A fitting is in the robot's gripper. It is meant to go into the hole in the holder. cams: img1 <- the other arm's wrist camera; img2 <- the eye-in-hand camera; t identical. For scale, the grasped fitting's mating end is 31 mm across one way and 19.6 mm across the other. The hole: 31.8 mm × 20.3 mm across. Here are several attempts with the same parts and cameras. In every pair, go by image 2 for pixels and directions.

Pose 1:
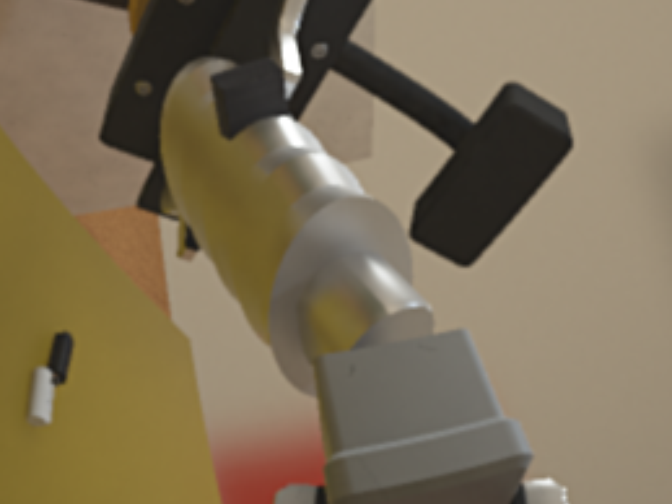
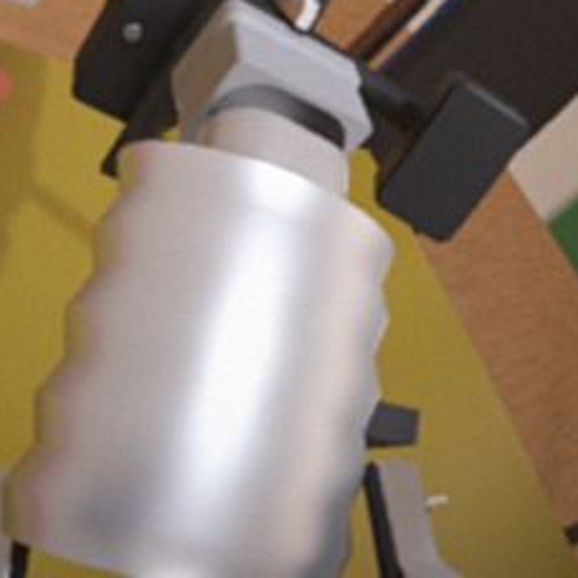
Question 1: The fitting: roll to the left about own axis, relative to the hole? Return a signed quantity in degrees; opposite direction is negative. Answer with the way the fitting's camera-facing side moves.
-1
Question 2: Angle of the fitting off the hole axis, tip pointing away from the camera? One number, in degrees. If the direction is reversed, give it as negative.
-13
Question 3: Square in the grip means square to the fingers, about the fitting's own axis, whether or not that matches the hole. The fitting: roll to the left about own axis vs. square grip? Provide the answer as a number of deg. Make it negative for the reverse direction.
-29
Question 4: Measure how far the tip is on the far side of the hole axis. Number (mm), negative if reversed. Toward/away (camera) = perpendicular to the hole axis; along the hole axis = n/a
-4.1
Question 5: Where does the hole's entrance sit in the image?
(277, 135)

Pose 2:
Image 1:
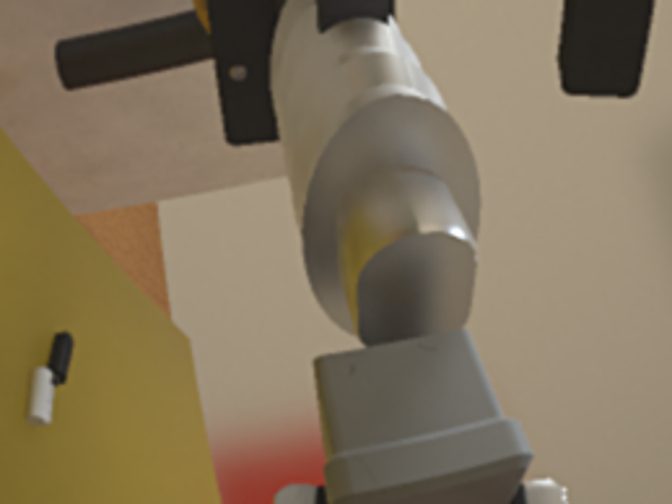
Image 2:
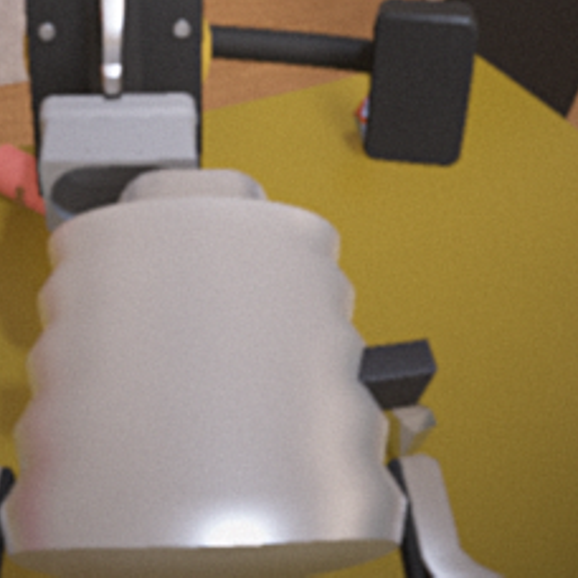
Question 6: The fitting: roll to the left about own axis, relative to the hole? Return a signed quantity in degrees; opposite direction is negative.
0
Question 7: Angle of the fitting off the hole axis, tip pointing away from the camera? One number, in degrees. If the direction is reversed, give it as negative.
0
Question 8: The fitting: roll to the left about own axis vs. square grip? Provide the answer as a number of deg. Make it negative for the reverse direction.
0
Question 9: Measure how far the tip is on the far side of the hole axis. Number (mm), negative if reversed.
-5.0
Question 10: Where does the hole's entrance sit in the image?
(119, 198)

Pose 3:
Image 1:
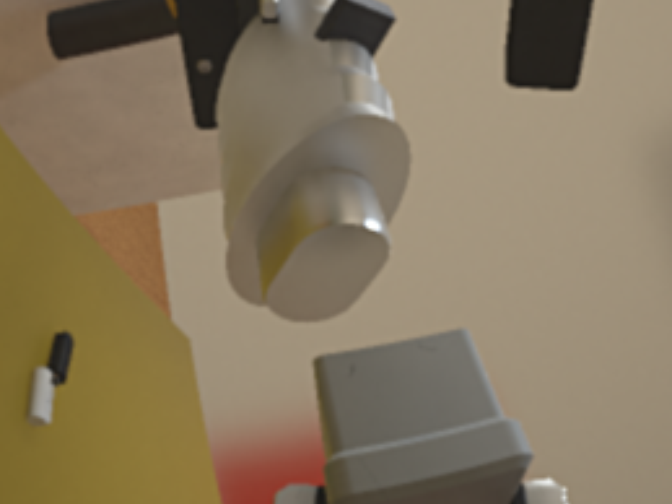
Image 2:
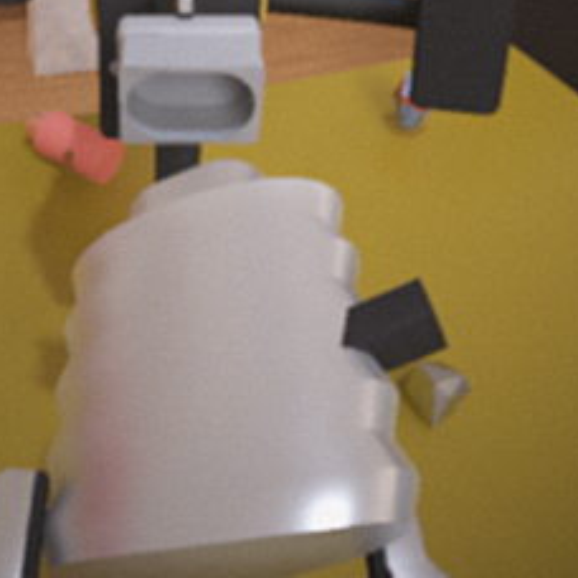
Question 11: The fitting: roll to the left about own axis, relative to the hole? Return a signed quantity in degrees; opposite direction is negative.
+30
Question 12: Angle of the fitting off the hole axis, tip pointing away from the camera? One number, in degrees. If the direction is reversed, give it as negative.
0
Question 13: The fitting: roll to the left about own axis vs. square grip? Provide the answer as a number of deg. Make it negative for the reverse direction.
+30
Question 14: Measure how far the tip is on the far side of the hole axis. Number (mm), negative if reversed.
+5.4
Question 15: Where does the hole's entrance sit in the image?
(191, 106)

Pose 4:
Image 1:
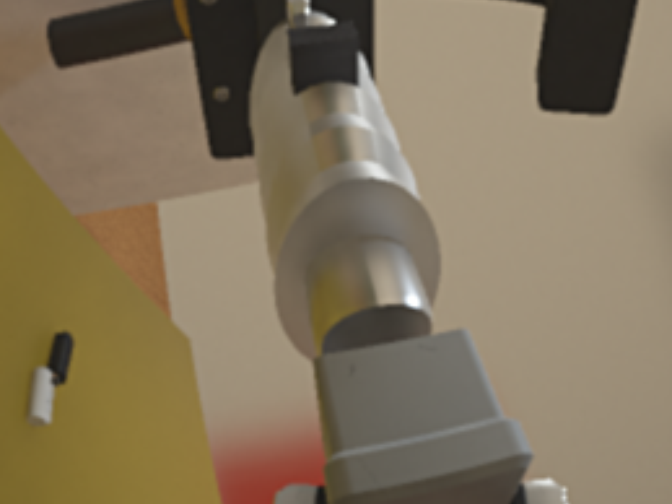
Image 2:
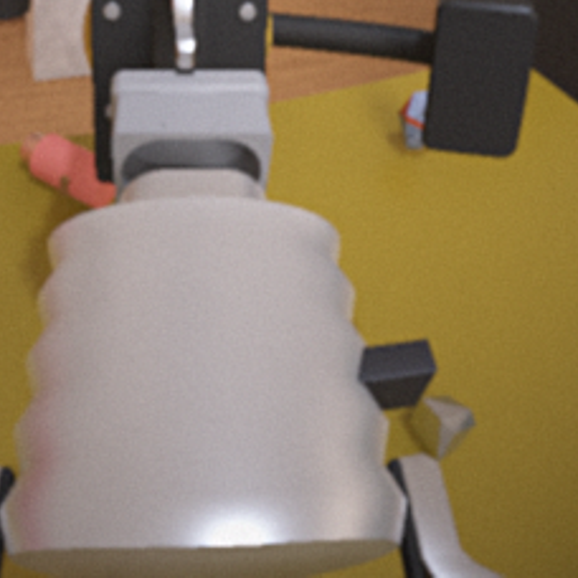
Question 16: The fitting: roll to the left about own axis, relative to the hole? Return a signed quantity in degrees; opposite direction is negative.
0
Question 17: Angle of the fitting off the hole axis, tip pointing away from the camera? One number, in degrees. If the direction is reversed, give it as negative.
0
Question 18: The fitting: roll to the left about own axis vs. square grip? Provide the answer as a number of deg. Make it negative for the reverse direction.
0
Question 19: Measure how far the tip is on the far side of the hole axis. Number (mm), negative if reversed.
0.0
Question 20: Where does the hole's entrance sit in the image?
(191, 173)
